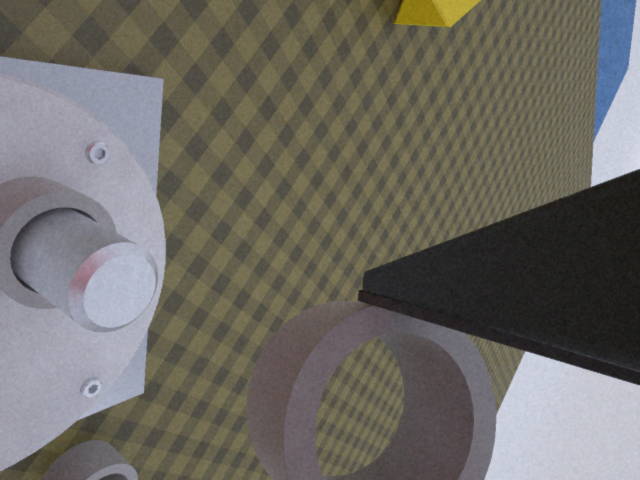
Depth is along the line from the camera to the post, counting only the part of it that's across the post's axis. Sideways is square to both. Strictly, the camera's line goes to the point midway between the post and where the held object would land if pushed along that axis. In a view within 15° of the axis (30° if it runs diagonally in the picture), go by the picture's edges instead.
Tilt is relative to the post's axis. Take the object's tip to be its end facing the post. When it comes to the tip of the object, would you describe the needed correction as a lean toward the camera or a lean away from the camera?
Toward

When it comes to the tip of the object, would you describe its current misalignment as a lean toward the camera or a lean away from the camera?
Away

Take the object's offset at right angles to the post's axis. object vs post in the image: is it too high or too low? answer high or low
high

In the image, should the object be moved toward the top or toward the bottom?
Bottom

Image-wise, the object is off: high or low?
High

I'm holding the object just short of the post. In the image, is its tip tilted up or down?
Down

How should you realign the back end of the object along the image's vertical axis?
Tilt it down

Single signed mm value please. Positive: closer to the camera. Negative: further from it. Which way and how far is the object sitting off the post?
-0.8

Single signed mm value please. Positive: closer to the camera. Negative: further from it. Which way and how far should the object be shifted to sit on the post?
0.8
